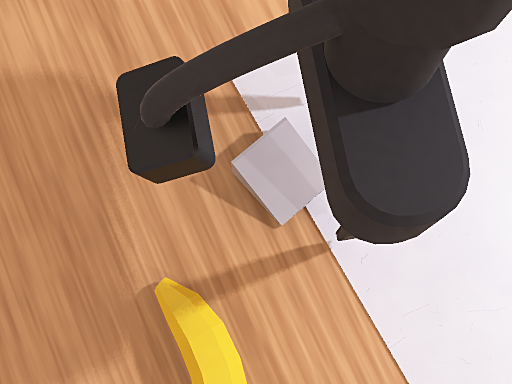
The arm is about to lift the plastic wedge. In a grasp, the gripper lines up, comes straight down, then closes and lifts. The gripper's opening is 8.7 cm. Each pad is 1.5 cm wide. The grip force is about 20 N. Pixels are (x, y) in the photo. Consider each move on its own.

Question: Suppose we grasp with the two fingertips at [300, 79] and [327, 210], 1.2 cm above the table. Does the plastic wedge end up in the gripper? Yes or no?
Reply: No

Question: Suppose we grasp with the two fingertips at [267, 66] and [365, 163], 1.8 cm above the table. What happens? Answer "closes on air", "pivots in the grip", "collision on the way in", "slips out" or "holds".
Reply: closes on air
